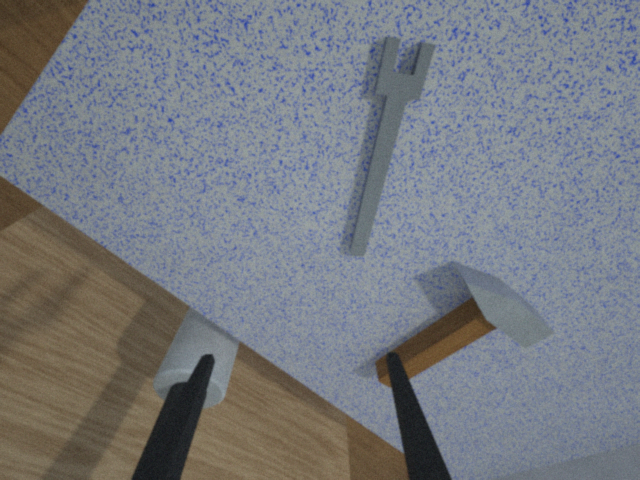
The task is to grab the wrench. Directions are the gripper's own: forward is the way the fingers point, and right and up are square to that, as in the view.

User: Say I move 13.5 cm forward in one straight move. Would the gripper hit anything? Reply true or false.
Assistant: false
